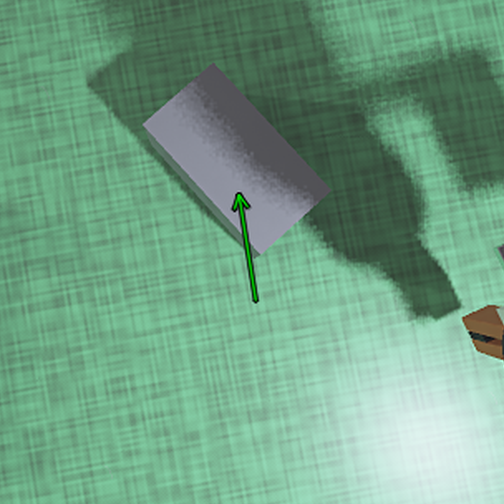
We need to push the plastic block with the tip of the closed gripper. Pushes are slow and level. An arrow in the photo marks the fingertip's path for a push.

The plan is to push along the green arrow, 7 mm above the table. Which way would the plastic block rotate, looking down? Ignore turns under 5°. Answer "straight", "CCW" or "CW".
CCW
